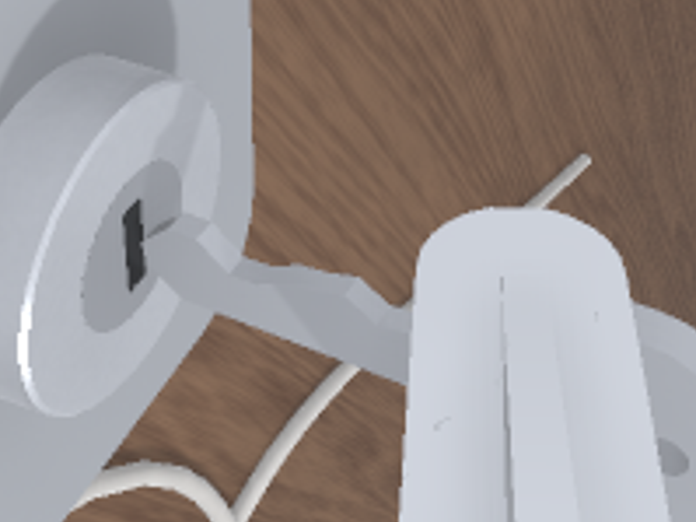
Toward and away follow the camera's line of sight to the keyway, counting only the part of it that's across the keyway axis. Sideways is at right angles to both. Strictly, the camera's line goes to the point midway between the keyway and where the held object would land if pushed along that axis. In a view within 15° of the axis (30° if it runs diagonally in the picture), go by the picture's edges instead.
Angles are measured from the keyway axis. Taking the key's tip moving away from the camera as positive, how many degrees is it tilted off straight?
6°
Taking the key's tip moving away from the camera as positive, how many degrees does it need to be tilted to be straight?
-6°
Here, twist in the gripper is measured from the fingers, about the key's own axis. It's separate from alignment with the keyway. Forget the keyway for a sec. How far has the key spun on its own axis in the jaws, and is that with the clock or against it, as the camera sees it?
10 degrees against the clock
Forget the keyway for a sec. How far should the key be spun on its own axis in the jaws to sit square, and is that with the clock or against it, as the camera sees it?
10 degrees with the clock
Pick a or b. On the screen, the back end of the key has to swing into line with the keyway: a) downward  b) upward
b
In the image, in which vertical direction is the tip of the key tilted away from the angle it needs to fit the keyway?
Up
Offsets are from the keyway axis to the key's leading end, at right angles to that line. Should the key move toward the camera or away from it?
toward
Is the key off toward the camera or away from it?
away
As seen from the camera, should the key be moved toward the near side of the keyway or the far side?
near
